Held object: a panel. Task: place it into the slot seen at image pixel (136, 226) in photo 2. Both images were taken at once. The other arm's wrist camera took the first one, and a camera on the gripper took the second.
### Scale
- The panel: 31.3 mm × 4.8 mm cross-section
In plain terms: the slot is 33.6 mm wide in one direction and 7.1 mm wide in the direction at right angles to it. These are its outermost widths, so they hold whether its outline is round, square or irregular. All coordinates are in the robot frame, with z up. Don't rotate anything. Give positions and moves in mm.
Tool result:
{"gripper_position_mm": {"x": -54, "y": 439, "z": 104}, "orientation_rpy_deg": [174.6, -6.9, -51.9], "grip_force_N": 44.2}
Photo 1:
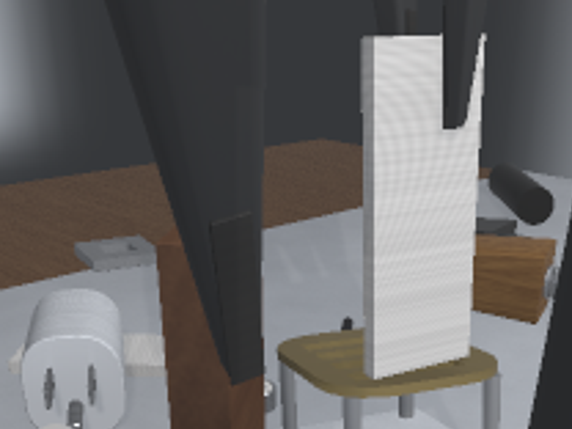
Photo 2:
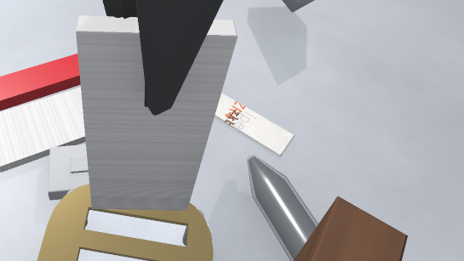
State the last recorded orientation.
[174.6, -6.9, -51.9]
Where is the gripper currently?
{"x": -54, "y": 439, "z": 104}
